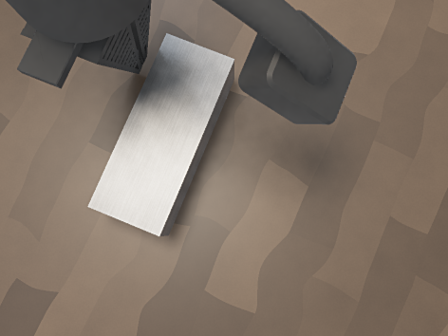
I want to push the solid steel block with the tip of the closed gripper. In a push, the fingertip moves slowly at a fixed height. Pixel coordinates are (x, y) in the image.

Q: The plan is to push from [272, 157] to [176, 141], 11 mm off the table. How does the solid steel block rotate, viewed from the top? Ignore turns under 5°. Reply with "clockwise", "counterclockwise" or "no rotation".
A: no rotation
